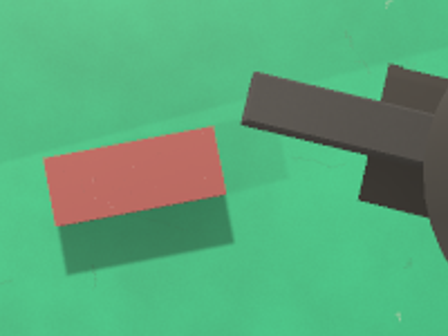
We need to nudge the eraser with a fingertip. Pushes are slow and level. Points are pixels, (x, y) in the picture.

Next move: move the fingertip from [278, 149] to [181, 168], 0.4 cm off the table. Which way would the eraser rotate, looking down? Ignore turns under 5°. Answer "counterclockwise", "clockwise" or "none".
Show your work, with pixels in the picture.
In the picture, it goes mostly left.
The center of mass is at [135, 177].
The push's line passes through the center of mass.
Pushing left, through the center of mass, slides it with almost no turn.
Answer: none
